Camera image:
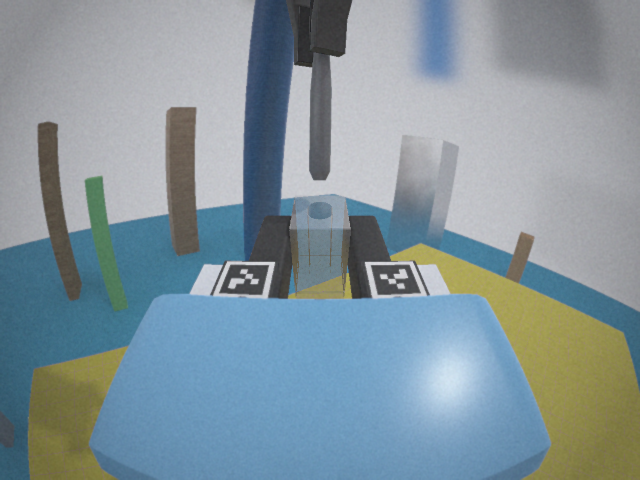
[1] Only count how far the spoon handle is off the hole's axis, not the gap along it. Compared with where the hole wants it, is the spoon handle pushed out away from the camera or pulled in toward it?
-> Pushed out
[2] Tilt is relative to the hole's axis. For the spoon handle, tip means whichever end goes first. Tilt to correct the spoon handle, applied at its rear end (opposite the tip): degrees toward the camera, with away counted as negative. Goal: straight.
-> 20°
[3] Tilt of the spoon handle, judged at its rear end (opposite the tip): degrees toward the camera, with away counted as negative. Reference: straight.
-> -20°
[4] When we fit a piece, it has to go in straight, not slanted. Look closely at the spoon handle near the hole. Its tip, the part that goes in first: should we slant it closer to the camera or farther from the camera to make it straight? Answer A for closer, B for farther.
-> B
